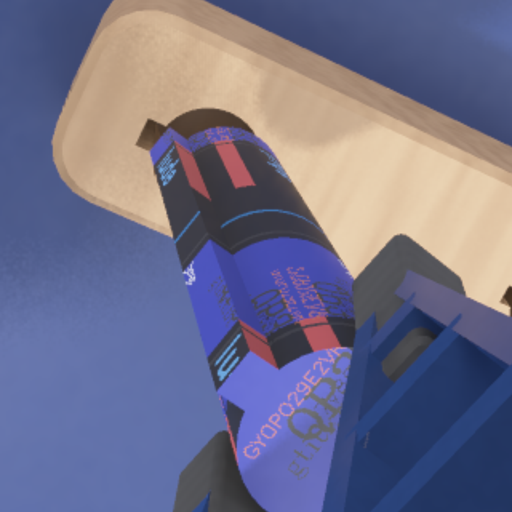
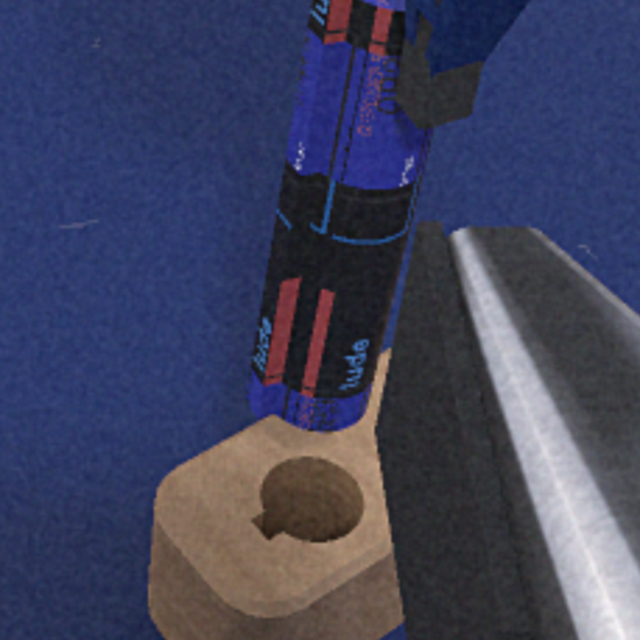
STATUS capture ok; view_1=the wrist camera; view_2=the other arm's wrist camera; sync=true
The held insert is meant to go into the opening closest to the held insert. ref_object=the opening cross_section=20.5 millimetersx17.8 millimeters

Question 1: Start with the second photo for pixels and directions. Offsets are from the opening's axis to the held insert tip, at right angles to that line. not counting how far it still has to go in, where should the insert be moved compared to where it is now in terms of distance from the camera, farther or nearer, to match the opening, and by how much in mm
nearer, 3 mm
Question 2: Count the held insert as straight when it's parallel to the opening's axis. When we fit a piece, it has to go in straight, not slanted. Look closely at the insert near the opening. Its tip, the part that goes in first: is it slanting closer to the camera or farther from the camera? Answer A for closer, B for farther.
A
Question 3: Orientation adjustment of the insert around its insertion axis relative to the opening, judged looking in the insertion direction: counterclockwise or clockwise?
counterclockwise
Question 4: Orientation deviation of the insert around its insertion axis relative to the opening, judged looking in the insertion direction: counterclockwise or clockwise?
clockwise
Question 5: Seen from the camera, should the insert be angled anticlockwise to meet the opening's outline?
Yes
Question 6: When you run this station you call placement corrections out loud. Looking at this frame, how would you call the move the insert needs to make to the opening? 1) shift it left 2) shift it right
2
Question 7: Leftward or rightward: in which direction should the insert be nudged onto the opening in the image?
Rightward
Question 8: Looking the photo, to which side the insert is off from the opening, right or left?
Left
